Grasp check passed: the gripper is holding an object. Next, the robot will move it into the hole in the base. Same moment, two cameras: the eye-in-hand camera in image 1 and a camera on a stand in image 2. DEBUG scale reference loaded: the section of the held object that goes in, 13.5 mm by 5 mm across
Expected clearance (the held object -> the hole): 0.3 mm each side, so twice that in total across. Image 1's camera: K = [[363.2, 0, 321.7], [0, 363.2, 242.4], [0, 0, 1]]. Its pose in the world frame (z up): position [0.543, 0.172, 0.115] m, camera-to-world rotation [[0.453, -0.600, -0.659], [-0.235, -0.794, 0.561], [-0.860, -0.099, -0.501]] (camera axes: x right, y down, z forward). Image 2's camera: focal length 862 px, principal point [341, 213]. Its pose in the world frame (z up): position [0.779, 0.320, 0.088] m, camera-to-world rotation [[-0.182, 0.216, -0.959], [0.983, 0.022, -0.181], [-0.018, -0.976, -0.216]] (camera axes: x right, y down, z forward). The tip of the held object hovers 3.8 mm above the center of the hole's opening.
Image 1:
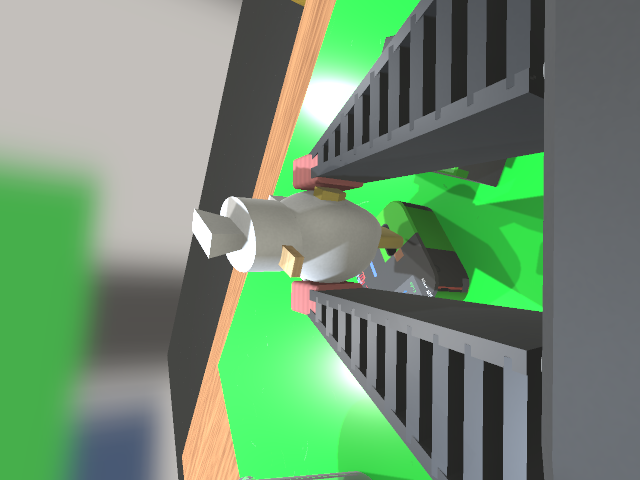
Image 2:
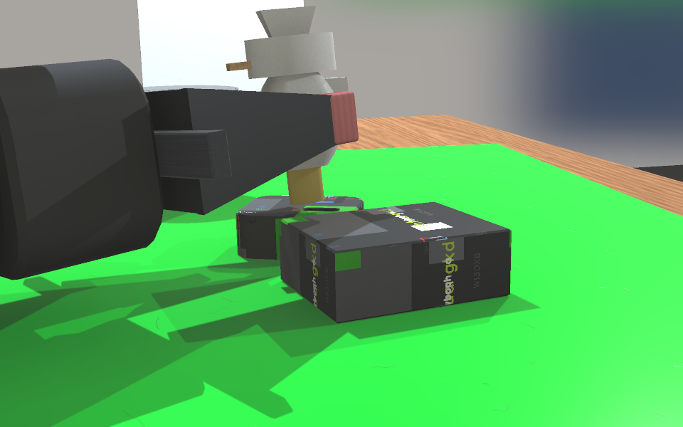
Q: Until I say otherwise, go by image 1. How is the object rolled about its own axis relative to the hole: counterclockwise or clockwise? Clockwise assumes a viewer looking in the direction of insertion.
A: counterclockwise

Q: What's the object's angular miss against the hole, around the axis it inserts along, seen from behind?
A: 31 degrees counterclockwise

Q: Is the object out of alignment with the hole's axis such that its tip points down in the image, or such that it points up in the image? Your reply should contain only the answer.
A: up

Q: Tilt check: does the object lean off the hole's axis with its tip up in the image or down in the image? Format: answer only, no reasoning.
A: up

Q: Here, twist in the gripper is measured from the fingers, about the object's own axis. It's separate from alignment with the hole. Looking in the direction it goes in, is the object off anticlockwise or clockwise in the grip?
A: clockwise

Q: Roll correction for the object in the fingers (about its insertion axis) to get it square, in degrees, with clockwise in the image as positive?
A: -22°

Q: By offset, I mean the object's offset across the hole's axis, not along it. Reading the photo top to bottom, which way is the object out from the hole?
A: Toward the top

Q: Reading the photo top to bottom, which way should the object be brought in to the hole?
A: Toward the bottom

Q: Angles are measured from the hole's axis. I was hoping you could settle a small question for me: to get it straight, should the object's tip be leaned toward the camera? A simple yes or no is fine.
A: Yes

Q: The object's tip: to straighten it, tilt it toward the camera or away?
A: Toward, by 3°.

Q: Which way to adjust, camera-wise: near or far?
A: Far.

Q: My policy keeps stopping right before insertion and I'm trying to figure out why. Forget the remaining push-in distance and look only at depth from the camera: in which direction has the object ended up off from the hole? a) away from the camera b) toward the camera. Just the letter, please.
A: b
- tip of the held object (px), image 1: [392, 237]
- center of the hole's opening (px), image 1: [387, 239]
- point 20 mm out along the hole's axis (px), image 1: [347, 234]
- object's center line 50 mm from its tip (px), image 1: [274, 234]
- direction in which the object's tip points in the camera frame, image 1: [0.84, 0.02, 0.54]
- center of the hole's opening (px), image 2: [320, 209]
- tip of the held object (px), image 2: [307, 202]
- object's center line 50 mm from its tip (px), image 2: [292, 70]
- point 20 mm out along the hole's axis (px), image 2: [319, 158]
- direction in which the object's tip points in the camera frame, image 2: [0.10, 0.98, 0.18]
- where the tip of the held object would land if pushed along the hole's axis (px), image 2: [307, 212]
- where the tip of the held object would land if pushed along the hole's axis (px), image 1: [399, 238]
